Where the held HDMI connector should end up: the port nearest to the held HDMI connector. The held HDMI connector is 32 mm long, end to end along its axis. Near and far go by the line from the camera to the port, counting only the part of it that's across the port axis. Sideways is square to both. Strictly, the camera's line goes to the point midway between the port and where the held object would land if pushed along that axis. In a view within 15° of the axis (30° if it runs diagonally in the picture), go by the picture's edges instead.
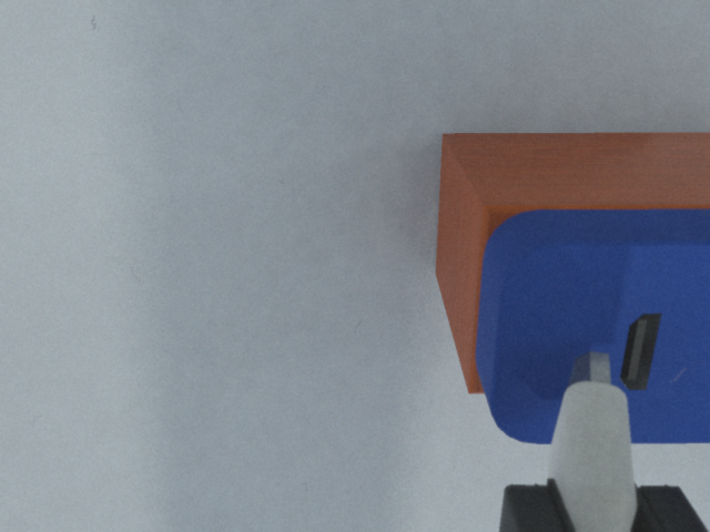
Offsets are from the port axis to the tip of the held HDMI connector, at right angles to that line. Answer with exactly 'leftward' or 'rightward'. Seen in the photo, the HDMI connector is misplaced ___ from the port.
leftward
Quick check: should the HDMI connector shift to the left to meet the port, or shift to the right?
It should shift to the right.
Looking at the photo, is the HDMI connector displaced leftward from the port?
Yes
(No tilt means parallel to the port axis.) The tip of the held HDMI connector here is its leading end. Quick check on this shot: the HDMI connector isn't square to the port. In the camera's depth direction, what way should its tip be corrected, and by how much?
Away from the camera, 4°
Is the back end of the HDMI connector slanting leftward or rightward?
It slants leftward.
